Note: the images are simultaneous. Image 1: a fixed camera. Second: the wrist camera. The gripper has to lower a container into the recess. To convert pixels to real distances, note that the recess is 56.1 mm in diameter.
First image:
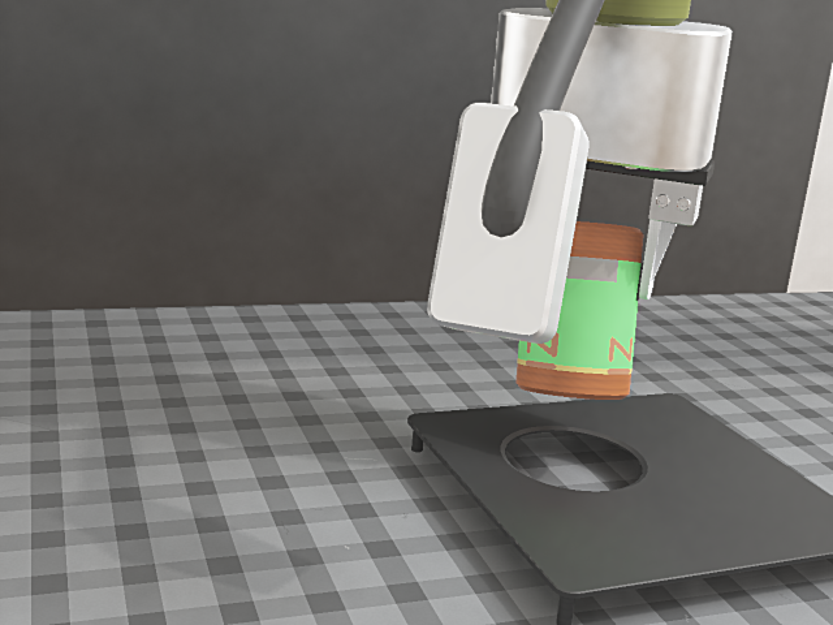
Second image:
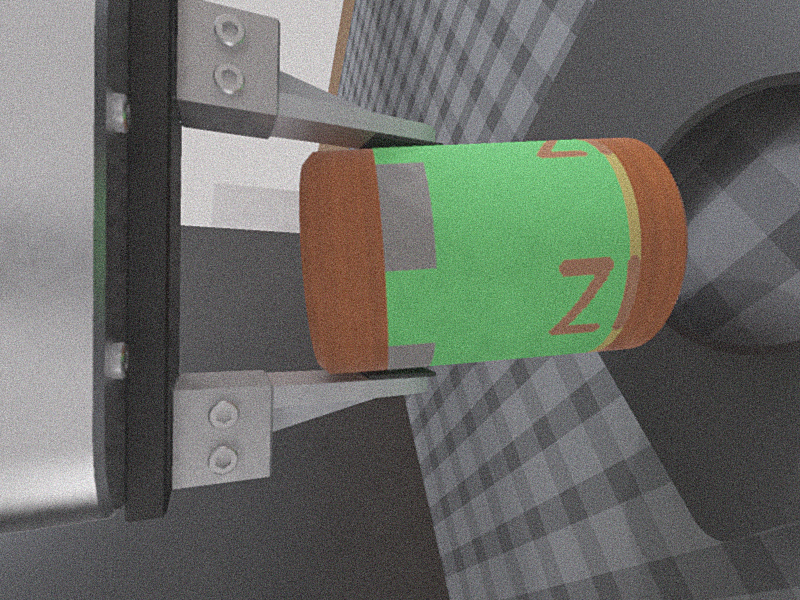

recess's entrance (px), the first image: (573, 456)
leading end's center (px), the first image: (571, 392)
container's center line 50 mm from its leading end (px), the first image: (582, 271)
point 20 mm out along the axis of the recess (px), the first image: (580, 411)
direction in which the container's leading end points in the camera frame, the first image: [-0.08, 1.00, 0.03]
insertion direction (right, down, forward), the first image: [-0.08, 0.95, 0.31]
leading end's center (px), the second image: (620, 245)
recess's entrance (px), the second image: (739, 220)
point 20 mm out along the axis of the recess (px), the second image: (674, 212)
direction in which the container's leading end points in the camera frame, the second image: [0.99, -0.07, 0.08]
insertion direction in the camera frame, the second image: [0.94, 0.02, 0.35]
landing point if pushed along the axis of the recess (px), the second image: (691, 251)
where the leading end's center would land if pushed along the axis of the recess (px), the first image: (564, 443)
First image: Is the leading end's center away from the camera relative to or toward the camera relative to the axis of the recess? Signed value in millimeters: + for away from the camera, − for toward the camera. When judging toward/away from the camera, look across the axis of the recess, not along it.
12
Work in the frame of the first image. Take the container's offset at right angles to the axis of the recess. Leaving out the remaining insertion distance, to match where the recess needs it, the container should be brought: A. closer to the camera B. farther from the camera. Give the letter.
A
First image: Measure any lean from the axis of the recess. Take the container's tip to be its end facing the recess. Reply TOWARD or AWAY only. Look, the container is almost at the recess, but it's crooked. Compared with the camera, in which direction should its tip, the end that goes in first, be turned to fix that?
AWAY
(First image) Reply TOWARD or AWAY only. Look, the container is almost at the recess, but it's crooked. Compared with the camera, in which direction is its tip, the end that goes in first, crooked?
TOWARD
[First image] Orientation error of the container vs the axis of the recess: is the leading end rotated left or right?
right
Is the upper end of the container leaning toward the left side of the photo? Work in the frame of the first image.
Yes
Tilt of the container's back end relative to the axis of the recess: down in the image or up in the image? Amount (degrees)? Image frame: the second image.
down, 8 deg
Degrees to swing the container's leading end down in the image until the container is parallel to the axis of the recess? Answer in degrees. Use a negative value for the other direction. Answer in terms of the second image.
8
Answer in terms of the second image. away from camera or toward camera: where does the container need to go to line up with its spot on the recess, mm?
toward camera, 9 mm
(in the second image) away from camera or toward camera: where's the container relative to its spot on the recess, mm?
away from camera, 9 mm
